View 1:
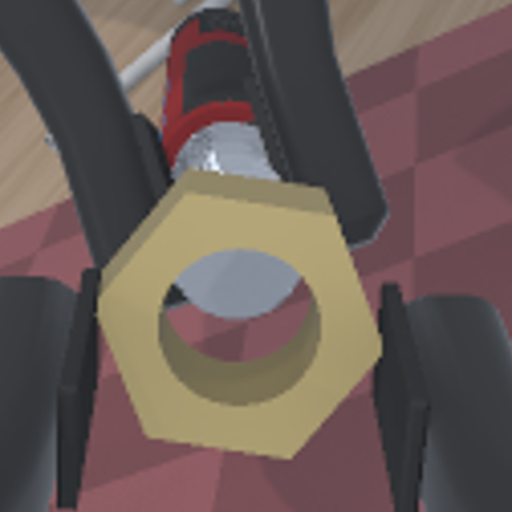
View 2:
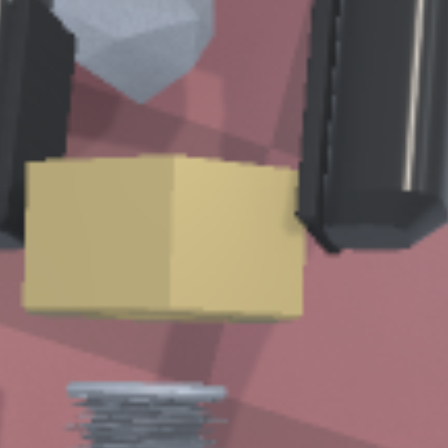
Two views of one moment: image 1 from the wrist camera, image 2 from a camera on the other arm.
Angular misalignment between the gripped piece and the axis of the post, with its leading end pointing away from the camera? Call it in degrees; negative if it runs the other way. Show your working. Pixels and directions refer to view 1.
If it were straight, the gripped piece would be seen about 18° from end-on
It's seen about 16° from end-on
Its rear end leans 18 - 16 = 2° nearer to the camera, so its leading end points further from the camera
=> +2
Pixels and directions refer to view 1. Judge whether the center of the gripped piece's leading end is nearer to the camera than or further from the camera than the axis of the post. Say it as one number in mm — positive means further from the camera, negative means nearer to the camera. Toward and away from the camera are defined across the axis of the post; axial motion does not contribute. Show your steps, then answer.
View 1: leading end at (237, 290), post at (237, 255)
View 2: leading end at (157, 317), post at (146, 383)
Let g be the gap along the axis, d the offset away from view 1's camera, and s the offset to the right in view 1
s ≈ -0.3 mm
In view 1 it looks 2.8 mm out along the axis: 0.28 g + 0.96 d = 2.8
In view 2 it looks 4.8 mm out along the axis: 1.0 g - 0.01 d = 4.8
Solving: g = 4.8 mm, d = 1.5 mm
=> +1.5
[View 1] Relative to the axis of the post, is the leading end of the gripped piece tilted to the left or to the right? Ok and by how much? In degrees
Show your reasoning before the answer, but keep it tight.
Leading end at (237, 290)
10 mm back along its center line: (239, 327)
If it were straight, that would be at (241, 331)
The difference has a component of 1.1 px to the left
At about 13.34 px/mm, that's 1.1 / 13.34 = 0.1 mm
Its rear end leans asin(0.1 / 10) = 1° that way, so its leading end points to the right
=> 1 degree right
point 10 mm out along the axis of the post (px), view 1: (241, 291)
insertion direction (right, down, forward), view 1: [-0.02, -0.21, 0.98]
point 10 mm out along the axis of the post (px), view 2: (150, 244)
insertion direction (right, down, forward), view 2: [-0.03, 1.00, 0.00]
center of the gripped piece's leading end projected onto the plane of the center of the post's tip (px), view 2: (155, 384)
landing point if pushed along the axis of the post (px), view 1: (235, 273)
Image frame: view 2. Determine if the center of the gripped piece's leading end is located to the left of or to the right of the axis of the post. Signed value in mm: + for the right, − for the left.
+0.6
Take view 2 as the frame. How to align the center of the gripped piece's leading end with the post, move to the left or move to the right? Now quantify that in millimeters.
0.6 mm left
